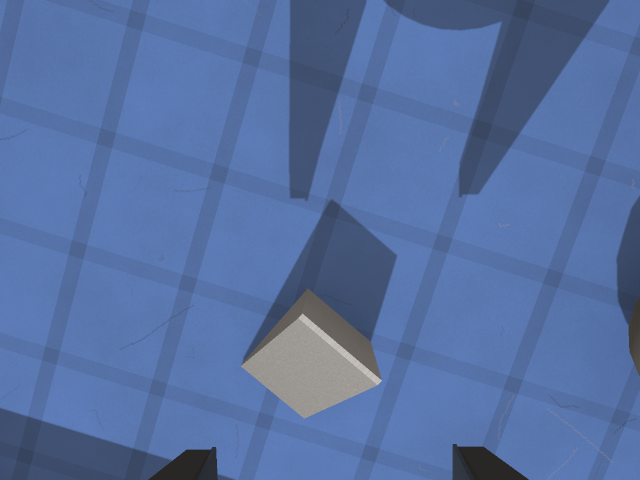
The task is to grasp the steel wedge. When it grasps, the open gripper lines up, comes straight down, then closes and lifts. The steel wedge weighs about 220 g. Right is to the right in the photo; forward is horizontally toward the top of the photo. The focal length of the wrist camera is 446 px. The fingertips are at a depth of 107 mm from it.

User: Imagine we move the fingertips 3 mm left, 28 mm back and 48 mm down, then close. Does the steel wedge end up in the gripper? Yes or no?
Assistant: No
